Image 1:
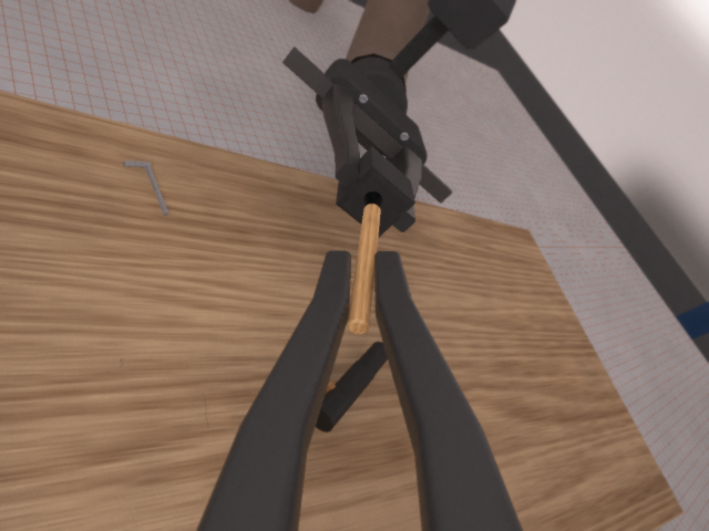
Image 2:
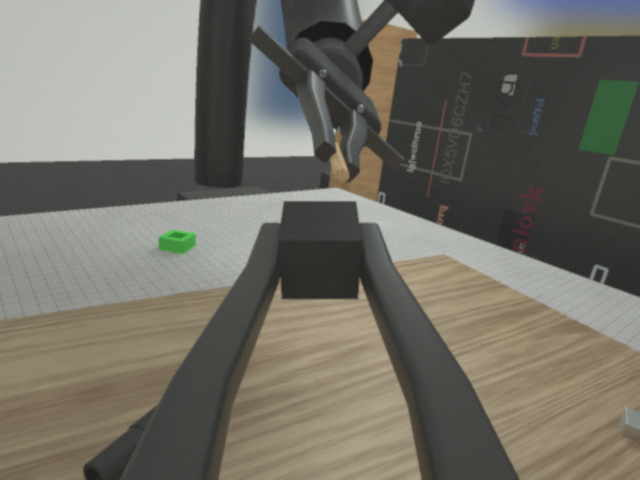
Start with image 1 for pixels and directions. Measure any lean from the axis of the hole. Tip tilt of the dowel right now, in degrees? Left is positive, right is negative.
-5°
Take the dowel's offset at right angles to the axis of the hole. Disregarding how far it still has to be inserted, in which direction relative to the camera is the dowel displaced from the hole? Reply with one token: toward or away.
toward
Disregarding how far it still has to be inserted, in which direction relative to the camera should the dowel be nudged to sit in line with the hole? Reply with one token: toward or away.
away
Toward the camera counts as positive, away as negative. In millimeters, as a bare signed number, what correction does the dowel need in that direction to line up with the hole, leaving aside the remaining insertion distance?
-8.9
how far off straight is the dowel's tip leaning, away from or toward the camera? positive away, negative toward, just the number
-8°
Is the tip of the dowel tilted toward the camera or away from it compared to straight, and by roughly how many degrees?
Toward the camera, 8°
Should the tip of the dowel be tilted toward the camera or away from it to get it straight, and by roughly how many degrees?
Away from the camera, 8°
